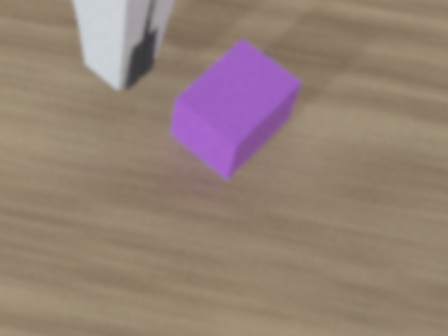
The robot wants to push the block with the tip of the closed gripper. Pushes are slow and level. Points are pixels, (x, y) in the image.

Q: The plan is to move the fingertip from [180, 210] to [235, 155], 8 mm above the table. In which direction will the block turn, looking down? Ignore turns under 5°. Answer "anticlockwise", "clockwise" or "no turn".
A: anticlockwise
